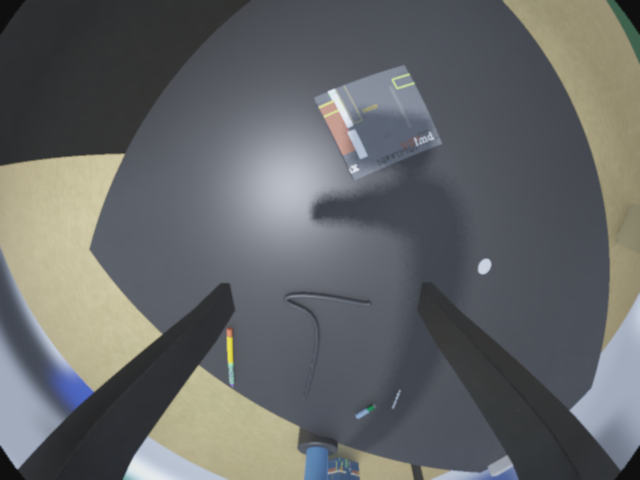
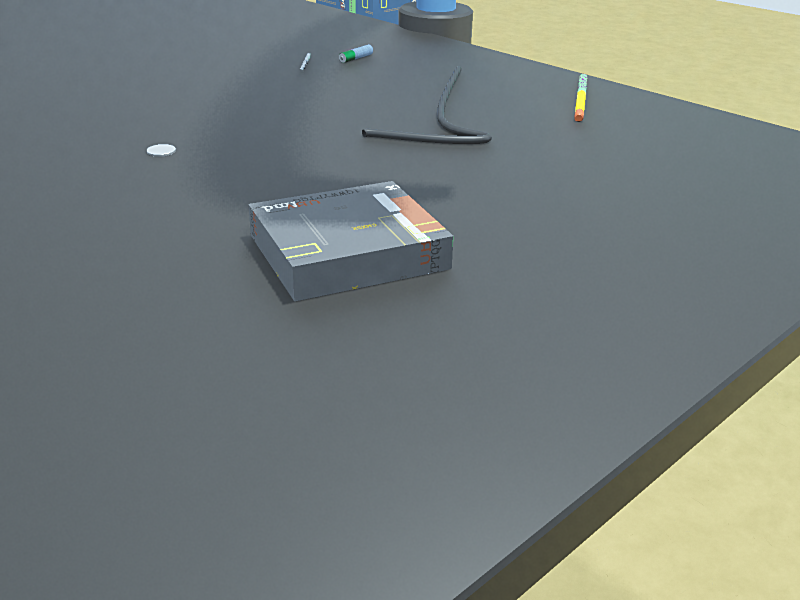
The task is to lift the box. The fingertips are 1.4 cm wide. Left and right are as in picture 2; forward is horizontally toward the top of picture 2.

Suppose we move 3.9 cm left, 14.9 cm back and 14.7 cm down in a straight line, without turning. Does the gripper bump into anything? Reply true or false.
true
